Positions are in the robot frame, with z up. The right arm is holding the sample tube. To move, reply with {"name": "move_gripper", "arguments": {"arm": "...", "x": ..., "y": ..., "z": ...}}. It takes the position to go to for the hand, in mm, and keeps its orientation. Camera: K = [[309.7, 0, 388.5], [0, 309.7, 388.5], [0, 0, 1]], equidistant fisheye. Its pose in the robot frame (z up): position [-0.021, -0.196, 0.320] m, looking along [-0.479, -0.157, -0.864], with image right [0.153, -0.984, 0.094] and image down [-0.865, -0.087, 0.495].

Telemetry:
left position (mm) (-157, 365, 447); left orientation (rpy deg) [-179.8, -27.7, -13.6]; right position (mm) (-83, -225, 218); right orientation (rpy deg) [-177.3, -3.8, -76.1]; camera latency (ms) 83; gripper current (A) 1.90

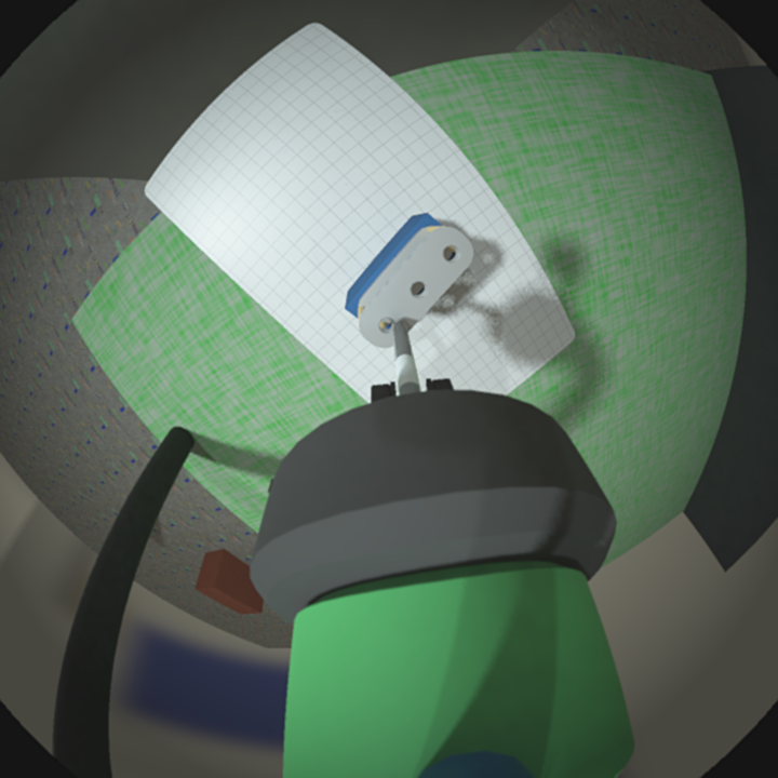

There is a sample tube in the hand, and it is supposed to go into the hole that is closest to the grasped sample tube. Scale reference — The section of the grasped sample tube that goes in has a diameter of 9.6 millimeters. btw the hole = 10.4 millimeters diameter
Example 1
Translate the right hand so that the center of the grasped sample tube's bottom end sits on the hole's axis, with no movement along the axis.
{"name": "move_gripper", "arguments": {"arm": "right", "x": -86, "y": -219, "z": 218}}

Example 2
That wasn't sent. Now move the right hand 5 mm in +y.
{"name": "move_gripper", "arguments": {"arm": "right", "x": -83, "y": -220, "z": 218}}

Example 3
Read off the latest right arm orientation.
[-177.3, -3.8, -76.1]
